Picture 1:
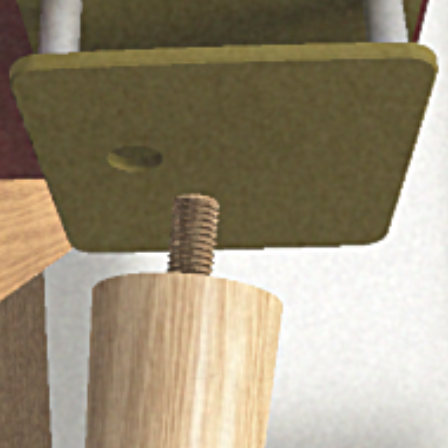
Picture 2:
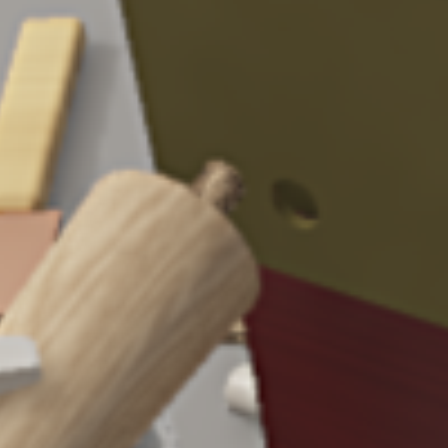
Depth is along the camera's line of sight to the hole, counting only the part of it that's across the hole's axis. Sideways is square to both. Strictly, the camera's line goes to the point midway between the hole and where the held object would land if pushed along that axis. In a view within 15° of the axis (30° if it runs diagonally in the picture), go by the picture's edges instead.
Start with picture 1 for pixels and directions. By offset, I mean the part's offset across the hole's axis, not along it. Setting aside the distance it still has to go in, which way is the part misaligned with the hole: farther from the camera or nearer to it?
Nearer
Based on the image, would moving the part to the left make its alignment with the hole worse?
No
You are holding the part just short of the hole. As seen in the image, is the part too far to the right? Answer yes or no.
Yes
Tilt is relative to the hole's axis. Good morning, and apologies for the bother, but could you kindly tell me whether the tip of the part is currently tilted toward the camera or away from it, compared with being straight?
Toward
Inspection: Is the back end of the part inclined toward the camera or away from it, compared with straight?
The back end is inclined 4° away from the camera.
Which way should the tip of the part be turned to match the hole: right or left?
Left
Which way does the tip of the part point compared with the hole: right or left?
Right
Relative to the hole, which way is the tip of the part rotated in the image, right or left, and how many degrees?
Right, 5 degrees
